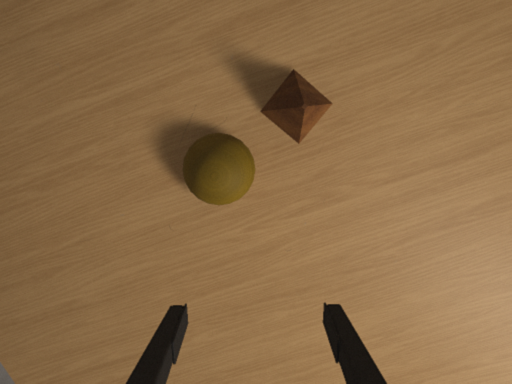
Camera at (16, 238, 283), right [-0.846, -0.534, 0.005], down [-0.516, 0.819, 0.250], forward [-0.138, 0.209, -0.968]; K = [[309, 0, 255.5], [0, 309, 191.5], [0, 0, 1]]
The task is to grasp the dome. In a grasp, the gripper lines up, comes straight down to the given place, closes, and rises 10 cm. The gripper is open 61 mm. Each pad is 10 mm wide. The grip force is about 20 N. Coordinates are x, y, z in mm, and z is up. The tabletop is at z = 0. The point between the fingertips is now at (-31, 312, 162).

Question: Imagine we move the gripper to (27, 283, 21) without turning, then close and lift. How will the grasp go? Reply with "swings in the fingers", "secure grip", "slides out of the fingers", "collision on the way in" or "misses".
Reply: slides out of the fingers

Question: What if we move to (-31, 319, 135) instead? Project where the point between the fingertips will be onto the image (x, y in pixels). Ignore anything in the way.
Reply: (248, 291)

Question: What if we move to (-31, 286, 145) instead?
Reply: (282, 252)

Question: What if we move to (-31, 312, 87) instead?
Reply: (255, 243)

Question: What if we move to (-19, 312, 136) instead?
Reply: (235, 270)
